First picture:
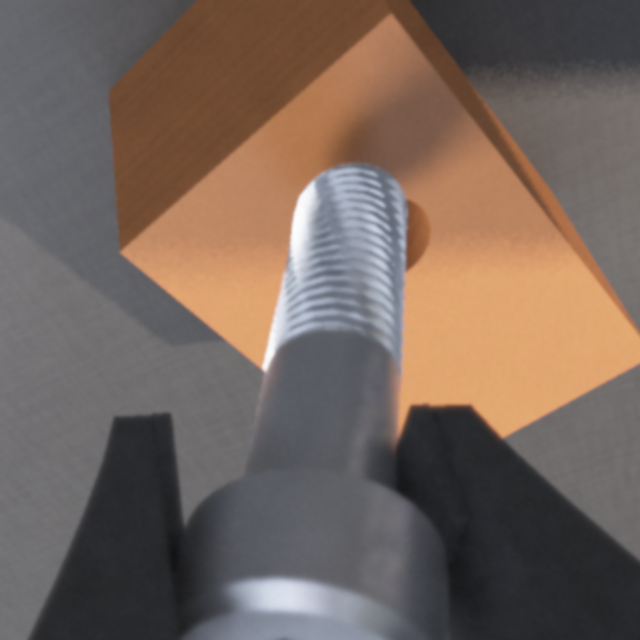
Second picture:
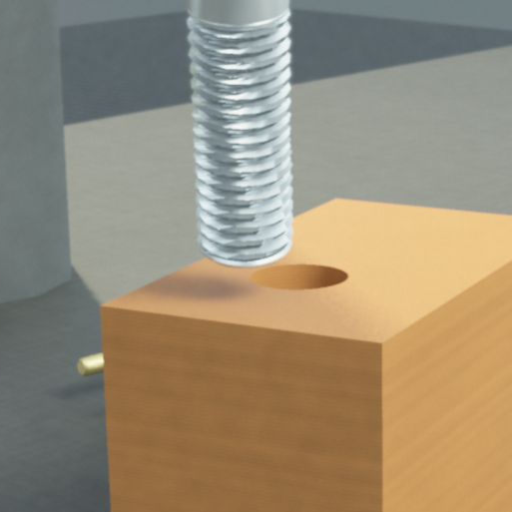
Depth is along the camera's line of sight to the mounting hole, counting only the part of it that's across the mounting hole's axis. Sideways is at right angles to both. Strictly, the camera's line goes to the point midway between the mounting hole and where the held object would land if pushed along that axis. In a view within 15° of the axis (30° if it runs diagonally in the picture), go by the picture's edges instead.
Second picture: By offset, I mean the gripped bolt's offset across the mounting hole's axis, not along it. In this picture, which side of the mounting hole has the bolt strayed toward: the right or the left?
It has strayed toward the left.

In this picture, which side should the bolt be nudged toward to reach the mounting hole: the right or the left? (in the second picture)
It should be nudged toward the right.

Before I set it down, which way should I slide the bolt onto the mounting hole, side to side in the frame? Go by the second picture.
Right

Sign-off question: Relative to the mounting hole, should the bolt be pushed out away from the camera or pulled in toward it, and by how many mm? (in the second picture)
Out away from the camera, 11 mm

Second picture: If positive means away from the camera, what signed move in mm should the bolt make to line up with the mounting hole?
+11 mm

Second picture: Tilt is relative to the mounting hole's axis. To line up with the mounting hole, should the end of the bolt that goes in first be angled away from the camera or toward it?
toward

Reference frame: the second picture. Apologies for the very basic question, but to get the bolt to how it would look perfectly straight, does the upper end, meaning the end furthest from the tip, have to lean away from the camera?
Yes
